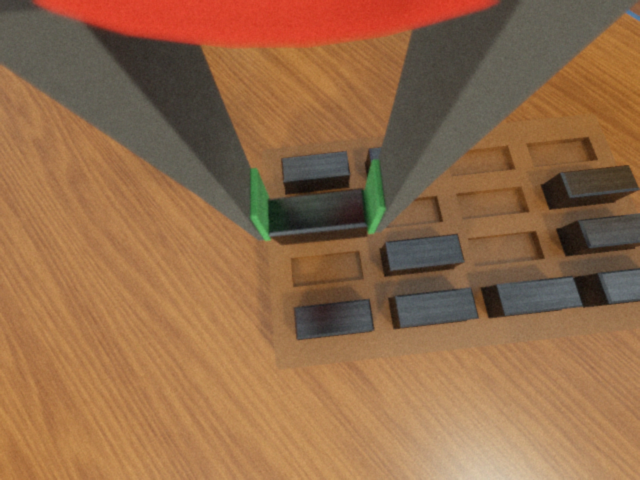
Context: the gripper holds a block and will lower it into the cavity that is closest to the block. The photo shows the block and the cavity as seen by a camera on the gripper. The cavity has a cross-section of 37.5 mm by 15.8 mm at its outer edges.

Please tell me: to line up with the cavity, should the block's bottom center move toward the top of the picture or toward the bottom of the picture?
Down

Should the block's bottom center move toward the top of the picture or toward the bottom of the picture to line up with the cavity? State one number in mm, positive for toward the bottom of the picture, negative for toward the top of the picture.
11

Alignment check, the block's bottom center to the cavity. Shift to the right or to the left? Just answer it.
Right

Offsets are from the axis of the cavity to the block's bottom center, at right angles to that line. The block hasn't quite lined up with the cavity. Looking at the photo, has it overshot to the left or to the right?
It has overshot to the left.

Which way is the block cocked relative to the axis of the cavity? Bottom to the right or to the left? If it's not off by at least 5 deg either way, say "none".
Right

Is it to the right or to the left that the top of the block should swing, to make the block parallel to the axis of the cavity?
Right

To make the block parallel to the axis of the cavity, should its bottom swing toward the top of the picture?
No

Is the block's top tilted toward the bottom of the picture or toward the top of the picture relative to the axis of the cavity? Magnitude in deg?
5 deg down

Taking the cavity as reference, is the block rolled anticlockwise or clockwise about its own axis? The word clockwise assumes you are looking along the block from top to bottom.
Clockwise

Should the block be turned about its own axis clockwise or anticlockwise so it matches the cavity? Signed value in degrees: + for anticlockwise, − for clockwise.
3
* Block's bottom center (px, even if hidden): (322, 225)
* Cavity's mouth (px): (326, 268)
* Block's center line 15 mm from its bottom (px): (317, 215)
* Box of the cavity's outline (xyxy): [290, 250, 363, 287]
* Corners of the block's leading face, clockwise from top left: (283, 215), (361, 206), (364, 235), (284, 243)
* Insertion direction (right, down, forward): [0.03, 0.30, 0.96]

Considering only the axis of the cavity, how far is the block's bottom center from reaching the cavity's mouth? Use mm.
Can't tell exactly from nearly end-on: roughly 25 to 43 mm. A look from the side would settle it.
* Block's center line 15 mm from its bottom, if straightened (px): (322, 212)
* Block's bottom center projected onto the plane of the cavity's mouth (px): (323, 248)
